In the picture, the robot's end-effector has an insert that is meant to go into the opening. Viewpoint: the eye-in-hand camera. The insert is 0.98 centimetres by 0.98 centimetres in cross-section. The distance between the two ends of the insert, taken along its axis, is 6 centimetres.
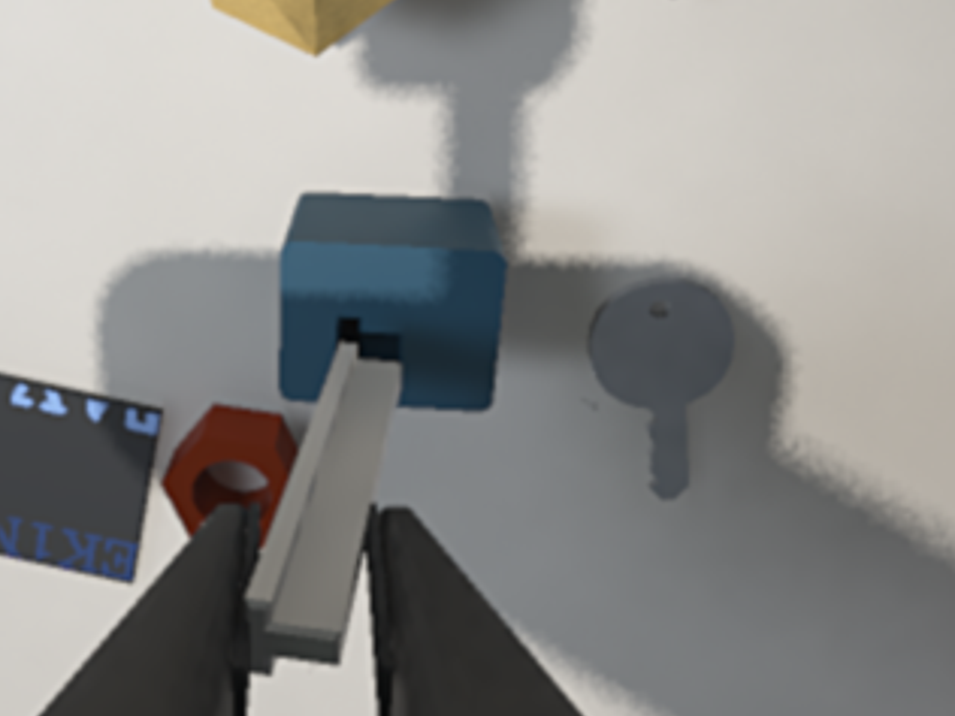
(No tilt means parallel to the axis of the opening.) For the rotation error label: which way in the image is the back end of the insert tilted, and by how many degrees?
Left, 6°

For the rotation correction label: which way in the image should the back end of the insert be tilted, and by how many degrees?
Right, 6°
